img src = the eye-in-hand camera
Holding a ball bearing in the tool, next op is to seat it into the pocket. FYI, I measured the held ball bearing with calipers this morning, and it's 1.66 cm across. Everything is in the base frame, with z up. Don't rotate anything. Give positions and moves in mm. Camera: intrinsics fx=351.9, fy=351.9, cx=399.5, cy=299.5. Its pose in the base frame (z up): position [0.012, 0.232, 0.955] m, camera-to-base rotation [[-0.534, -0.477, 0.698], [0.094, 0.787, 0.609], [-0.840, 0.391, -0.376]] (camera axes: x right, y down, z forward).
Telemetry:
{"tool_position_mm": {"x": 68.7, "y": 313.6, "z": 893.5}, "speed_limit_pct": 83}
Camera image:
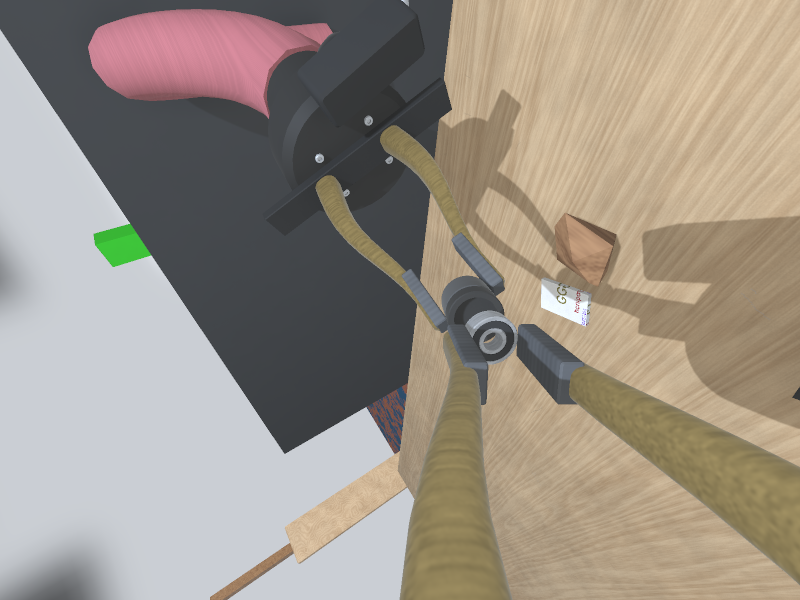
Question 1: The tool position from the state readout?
{"x": 68.7, "y": 313.6, "z": 893.5}

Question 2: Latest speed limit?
83%

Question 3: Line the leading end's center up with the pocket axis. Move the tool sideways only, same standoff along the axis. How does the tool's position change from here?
{"x": -0.7, "y": 1.7, "z": 0.0}
